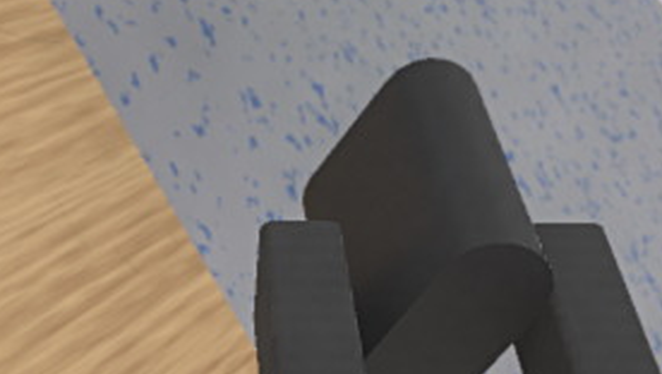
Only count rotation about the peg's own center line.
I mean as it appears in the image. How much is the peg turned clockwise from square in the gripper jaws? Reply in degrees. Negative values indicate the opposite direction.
30
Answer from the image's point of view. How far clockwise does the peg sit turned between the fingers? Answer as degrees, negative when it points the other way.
30
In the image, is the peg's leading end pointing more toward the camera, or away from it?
away
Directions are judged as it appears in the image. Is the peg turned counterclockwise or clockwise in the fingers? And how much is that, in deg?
30 deg clockwise
